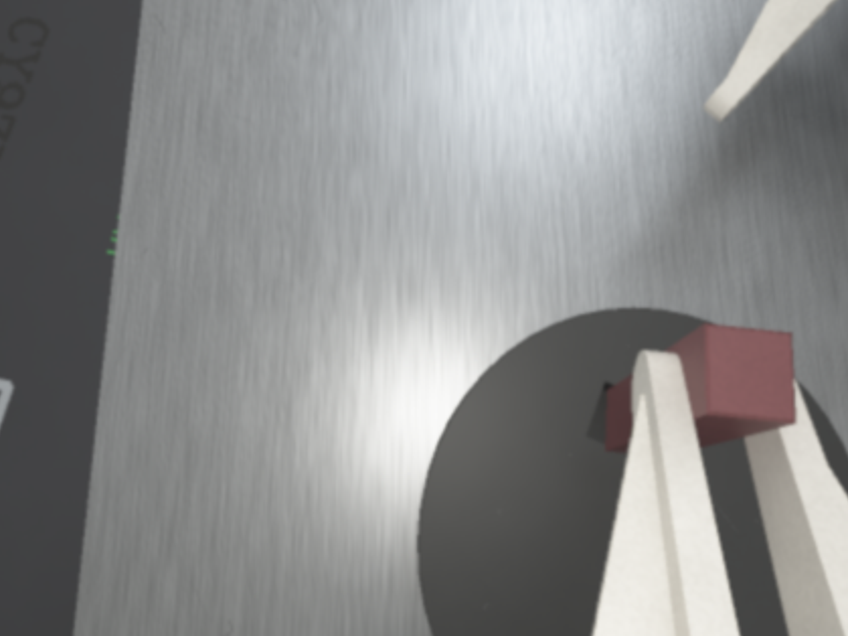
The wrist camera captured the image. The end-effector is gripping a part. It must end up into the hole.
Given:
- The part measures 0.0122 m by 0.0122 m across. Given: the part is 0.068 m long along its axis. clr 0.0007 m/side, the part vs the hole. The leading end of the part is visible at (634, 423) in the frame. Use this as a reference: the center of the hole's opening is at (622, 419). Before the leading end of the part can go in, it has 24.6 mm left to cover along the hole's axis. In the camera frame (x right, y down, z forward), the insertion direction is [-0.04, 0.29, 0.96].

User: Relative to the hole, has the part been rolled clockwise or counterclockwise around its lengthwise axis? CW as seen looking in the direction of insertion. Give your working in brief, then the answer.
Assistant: Across its tip, its midline runs from (634, 451) to (635, 396)
Matched to the hole, that would run from (626, 450) to (642, 398)
So it's rolled about 17° counterclockwise
=> counterclockwise
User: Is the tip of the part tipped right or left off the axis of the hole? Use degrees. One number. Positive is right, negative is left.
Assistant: -1
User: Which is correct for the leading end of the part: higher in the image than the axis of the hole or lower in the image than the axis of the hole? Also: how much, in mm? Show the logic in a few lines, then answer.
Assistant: Tip at (634, 423), hole at (622, 419)
Gap along the axis ≈ 24.6 mm
Pushed straight in, it lands at (611, 423)
Its miss has a component of 3.7 px toward the bottom of the picture
Scale that way ≈ 4.4 px/mm
Offset = 3.7 / 4.4 = 0.8 mm
=> 0.8 mm lower
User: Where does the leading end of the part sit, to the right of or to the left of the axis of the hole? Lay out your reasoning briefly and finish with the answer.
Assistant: Tip at (634, 423), hole at (622, 419)
Gap along the axis ≈ 24.6 mm
Pushed straight in, it lands at (611, 423)
Its miss has a component of 10.6 px left
Scale that way ≈ 4.17 px/mm
Offset = 10.6 / 4.17 = 2.5 mm
=> left
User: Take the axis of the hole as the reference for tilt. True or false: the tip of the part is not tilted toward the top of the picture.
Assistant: True
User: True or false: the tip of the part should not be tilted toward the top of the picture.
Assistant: False
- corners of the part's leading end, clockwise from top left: (608, 393), (661, 398), (661, 454), (607, 449)
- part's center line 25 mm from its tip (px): (666, 409)
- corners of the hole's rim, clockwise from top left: (604, 381), (658, 403), (639, 459), (585, 436)
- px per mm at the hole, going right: 4.2
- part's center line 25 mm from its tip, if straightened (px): (665, 423)
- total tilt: 6°
